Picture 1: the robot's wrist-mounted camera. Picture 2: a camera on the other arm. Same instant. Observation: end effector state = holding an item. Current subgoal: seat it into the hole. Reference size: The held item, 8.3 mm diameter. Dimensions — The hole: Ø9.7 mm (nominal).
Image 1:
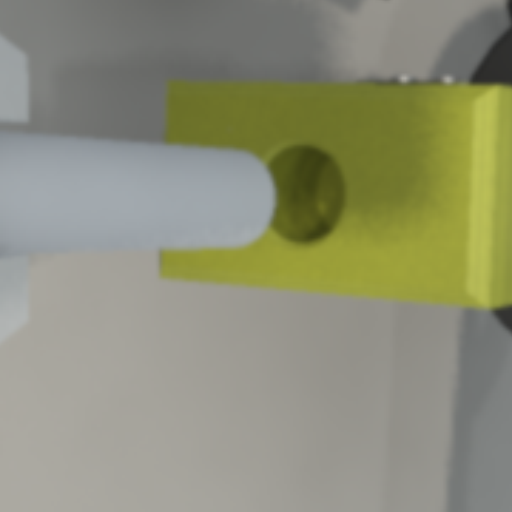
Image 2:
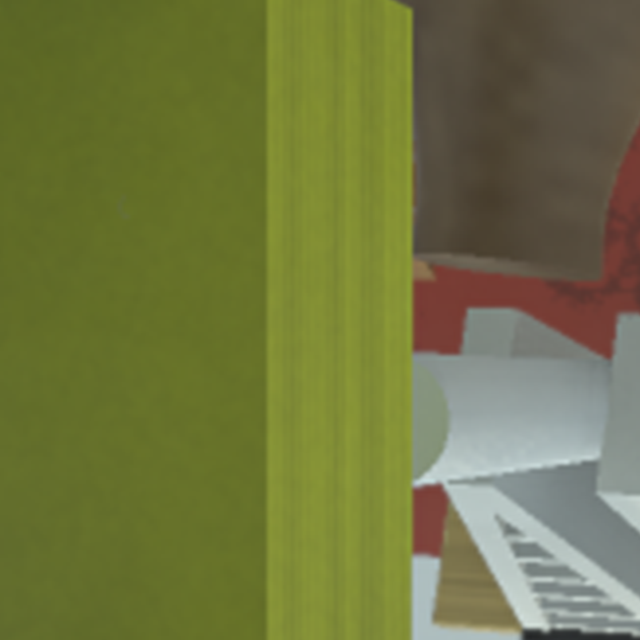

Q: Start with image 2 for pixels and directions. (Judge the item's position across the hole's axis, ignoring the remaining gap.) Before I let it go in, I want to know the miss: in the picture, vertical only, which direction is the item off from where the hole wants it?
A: Down
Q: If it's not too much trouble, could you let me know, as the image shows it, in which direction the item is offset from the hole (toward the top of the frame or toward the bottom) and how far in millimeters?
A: Toward the bottom of the frame, 3.5 mm
